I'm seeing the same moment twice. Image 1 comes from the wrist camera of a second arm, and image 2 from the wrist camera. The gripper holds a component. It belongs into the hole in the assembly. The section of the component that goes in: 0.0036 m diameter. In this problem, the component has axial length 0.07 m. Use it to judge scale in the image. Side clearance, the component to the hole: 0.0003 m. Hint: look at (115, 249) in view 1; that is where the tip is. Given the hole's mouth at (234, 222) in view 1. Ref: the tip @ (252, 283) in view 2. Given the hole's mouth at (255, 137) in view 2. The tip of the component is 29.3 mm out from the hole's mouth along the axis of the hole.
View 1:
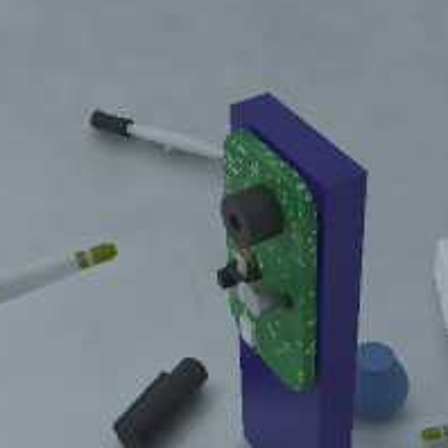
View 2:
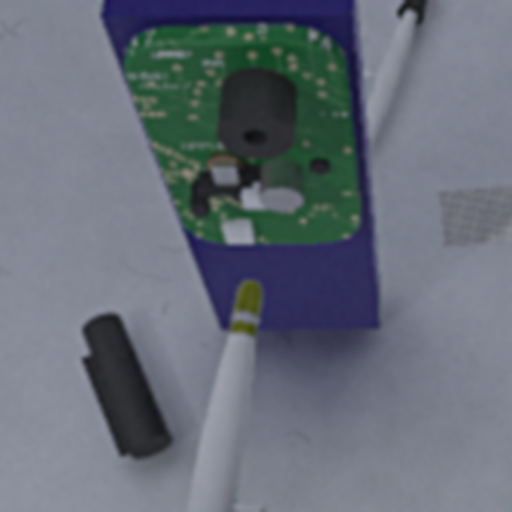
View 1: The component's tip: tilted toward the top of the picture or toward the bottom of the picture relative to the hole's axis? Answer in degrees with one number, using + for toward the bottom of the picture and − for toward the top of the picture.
2
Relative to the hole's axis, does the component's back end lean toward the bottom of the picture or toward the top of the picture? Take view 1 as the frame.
Up
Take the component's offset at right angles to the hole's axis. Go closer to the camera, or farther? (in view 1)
Farther.
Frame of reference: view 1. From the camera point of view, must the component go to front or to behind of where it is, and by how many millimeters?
To behind, 6 mm
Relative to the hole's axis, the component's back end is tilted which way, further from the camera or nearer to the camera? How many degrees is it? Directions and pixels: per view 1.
6 degrees further
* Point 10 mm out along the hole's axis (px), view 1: (194, 238)
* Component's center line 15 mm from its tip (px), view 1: (44, 273)
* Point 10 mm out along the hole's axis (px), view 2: (251, 191)
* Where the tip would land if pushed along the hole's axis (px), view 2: (265, 110)
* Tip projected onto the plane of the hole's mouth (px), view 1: (239, 201)
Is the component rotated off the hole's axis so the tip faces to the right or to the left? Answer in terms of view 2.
Right
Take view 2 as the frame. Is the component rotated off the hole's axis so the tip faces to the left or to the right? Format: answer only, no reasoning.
Right
